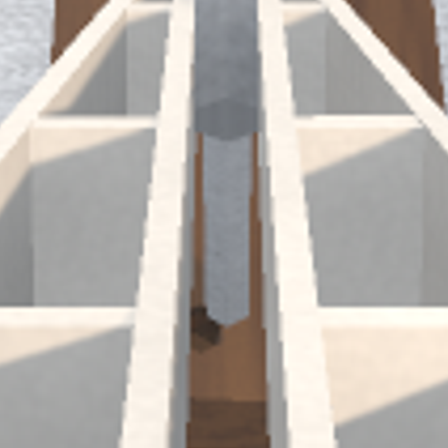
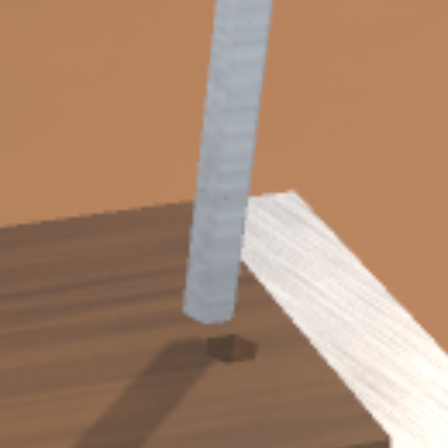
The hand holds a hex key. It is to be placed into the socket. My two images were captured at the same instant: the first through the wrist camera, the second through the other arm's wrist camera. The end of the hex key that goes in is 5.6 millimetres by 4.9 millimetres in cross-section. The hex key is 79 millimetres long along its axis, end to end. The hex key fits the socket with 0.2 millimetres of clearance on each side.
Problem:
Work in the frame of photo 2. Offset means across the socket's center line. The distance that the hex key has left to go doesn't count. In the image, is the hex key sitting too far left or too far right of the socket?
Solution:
Left
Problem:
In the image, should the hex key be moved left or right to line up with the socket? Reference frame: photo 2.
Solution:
Right
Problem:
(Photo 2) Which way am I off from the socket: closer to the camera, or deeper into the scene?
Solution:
Deeper into the scene.
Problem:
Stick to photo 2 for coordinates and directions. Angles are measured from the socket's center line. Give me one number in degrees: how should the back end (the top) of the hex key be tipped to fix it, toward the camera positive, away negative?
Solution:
-6.3°
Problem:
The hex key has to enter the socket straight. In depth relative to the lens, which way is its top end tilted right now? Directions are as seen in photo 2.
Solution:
Toward the lens
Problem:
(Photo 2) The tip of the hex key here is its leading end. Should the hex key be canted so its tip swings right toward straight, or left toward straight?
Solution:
Right
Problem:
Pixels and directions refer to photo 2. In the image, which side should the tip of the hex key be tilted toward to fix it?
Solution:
Right
